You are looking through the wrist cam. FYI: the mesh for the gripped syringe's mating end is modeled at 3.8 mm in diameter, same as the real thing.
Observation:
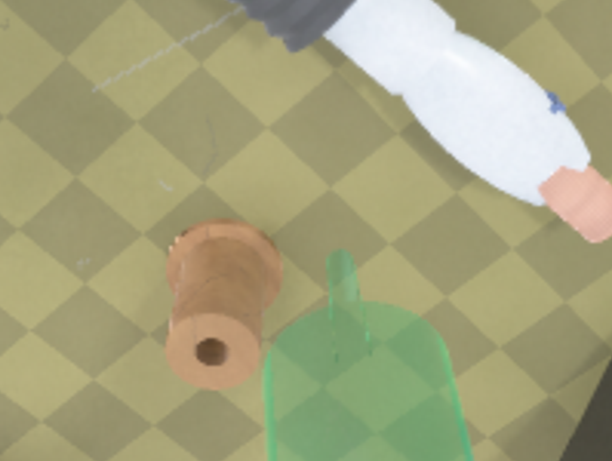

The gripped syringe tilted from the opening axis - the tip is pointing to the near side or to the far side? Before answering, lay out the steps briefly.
Tip at [339, 260]
30 mm back along its center line: [367, 447]
If it were straight, that would be at [336, 437]
The difference has a component of 8.5 px to the far side
At about 8.44 px/mm, that's 8.5 / 8.44 = 1.0 mm
Its back end leans asin(1.0 / 30) = 2° that way, so its tip points to the near side
So: Near side

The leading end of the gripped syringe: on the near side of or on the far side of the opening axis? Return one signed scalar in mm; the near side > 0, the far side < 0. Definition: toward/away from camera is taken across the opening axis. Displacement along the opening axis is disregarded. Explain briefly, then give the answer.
Tip at [339, 260], opening at [212, 352]
Gap along the axis ≈ 8.9 mm
Pushed straight in, it lands at [340, 219]
Its miss has a component of 144.5 px to the near side
Scale that way ≈ 6.95 px/mm
Offset = 144.5 / 6.95 = 20.8 mm
So: 20.8
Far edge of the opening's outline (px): [211, 366]
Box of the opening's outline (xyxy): [194, 338, 229, 366]
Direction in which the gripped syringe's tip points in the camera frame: [-0.10, -0.60, 0.79]
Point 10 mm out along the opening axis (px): [204, 403]
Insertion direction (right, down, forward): [0.00, -0.57, 0.82]
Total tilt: 6 degrees
